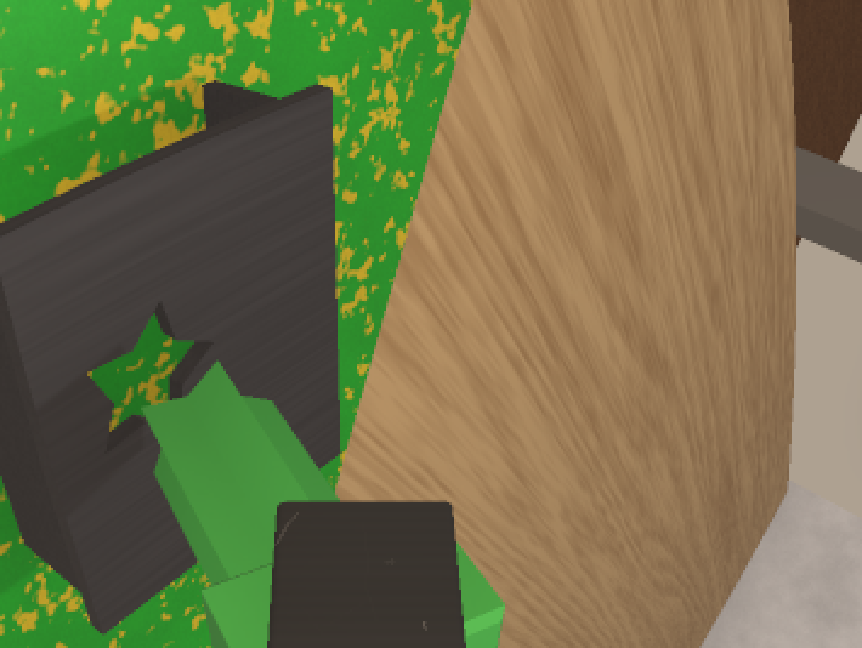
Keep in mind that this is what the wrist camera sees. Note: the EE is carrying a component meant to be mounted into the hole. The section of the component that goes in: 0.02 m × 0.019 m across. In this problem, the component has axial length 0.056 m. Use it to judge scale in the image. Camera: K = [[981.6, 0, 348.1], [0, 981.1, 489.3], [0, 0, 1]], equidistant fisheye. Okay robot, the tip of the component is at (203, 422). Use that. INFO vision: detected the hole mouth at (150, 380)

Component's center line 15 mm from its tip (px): (242, 488)
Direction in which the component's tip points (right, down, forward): [-0.44, -0.63, 0.64]
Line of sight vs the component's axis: 42°
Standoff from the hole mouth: 14 mm
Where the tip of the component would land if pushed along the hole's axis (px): (141, 383)

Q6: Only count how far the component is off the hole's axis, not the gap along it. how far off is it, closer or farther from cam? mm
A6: closer, 1 mm

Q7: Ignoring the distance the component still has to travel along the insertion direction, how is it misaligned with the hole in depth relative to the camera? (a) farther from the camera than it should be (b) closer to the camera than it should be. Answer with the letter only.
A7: b

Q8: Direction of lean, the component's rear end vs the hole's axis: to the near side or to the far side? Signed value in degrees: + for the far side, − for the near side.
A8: -13

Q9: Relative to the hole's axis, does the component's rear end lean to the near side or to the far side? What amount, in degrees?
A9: 13° to the near side

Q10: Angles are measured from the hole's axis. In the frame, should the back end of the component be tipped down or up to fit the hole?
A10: up

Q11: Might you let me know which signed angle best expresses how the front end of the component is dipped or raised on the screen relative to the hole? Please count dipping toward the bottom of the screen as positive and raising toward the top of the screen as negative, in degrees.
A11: -18°
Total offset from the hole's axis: 2 mm
